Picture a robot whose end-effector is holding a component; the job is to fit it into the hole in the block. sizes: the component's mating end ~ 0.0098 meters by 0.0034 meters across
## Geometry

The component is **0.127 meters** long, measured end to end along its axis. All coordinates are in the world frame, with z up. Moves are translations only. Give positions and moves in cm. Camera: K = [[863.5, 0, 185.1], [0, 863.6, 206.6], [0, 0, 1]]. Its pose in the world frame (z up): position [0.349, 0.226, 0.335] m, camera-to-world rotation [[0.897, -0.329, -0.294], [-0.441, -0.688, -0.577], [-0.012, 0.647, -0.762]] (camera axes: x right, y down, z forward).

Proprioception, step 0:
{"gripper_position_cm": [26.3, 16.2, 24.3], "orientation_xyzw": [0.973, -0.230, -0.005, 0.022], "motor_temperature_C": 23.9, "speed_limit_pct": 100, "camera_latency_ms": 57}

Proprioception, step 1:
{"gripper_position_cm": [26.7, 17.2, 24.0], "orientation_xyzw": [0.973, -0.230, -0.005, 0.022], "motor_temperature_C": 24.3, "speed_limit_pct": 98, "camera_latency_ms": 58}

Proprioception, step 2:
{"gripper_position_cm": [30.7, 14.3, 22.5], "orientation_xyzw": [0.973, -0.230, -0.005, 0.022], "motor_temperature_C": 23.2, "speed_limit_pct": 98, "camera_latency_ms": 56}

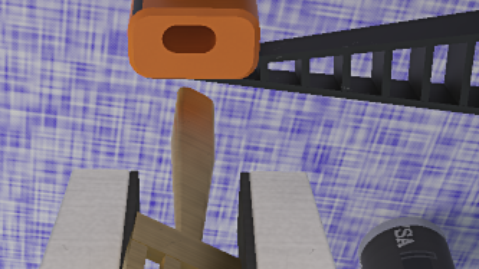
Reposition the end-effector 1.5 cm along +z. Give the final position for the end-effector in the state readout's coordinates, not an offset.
[30.7, 14.3, 24.0]
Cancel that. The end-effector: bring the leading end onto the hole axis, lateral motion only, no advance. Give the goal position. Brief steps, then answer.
Now at [30.7, 14.3, 22.5]
Move by [0.0, 0.4, 0.0]
x: 30.7 + 0.0 = 30.7
y: 14.3 + 0.4 = 14.7
z: 22.5 + 0.0 = 22.5
Answer: [30.7, 14.7, 22.5]
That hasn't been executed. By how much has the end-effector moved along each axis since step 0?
[4.4, -1.9, -1.8]
